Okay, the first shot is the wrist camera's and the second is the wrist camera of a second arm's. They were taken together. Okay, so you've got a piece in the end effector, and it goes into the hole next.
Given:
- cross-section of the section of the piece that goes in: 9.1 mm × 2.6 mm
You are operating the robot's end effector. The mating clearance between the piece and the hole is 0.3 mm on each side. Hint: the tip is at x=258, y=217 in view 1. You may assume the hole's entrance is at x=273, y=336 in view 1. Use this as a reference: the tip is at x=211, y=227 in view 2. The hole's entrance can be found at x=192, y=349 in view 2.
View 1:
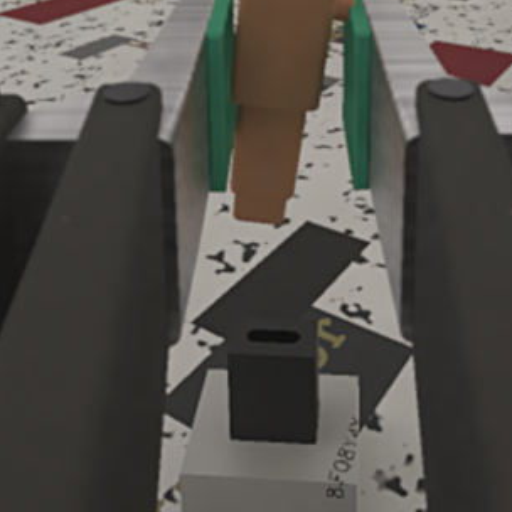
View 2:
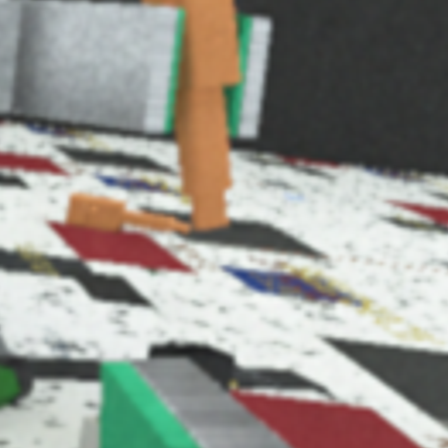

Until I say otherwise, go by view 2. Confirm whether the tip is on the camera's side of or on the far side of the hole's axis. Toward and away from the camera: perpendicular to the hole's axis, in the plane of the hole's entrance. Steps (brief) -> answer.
View 2: tip at x=211, y=227, hole at x=192, y=349
View 1: tip at x=258, y=217, hole at x=273, y=336
Let g be the gap along the axis, d the offset away from view 2's camera, and s the offset to the right in view 2
s ≈ -0.6 mm
In view 2 it looks 24.6 mm out along the axis: 0.98 g + 0.22 d = 24.6
In view 1 it looks -2.2 mm across the axis (right is positive): -0.8 d - 0.59 s = -2.2
Solving: g = 24.4 mm, d = 3.2 mm
So: Far side

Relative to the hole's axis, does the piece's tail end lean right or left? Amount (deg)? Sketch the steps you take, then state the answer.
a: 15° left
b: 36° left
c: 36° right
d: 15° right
Tip at x=211, y=227
30 mm back along its center line: x=195, y=76
If it were straight, that would be at x=237, y=77
The difference has a component of 42.1 px left
At about 5.24 px/mm, that's 42.1 / 5.24 = 8.0 mm
Its tail end leans asin(8.0 / 30) = 15° that way, so its tip points right
So: a

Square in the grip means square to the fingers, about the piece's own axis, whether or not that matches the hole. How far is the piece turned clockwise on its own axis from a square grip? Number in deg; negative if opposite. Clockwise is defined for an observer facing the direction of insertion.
3

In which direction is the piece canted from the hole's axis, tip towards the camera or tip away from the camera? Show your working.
If it were straight, the piece would be seen about 82° from end-on
It's seen about 85° from end-on
Its tail end leans 85 - 82 = 3° away from the camera, so its tip points towards the camera
So: Towards

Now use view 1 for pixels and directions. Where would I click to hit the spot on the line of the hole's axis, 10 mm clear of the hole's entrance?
x=272, y=285

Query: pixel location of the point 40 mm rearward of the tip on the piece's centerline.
x=284, y=16

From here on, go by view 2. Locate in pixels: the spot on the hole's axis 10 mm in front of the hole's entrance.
x=201, y=301

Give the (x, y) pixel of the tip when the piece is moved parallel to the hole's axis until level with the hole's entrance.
x=190, y=345

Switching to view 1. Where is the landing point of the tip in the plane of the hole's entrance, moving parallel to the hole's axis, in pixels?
x=261, y=346

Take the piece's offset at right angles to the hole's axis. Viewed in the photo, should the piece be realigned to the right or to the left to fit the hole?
Right

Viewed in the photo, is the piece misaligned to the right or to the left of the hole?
Left
